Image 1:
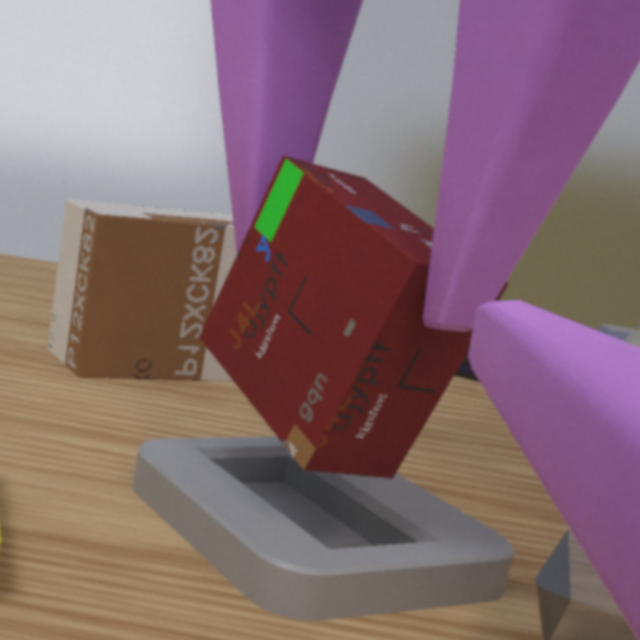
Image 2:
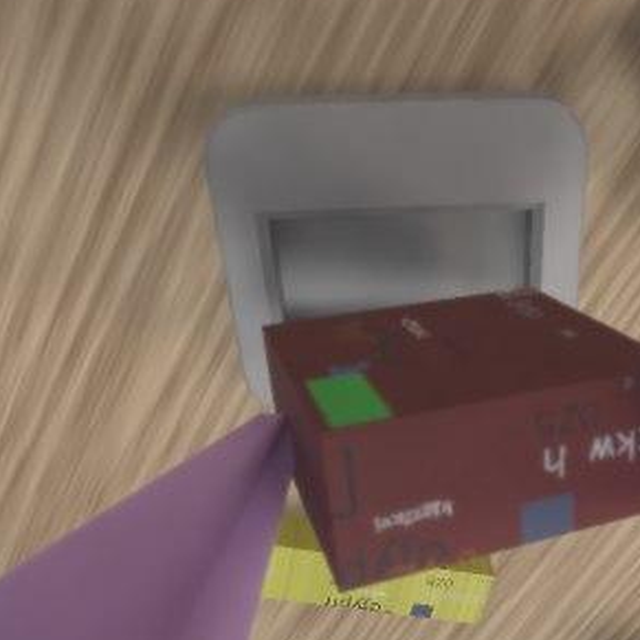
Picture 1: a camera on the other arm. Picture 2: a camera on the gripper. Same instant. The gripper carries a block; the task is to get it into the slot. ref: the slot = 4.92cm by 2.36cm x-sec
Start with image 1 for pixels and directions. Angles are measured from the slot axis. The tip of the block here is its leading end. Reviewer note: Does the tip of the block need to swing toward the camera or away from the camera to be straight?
The tip needs to swing 8° toward the camera.

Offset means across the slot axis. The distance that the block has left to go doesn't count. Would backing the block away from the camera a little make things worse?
No

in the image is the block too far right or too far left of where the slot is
too far left

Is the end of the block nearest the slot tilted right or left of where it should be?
left

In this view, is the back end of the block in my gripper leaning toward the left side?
No

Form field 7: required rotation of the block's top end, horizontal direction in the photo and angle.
Left, 15°
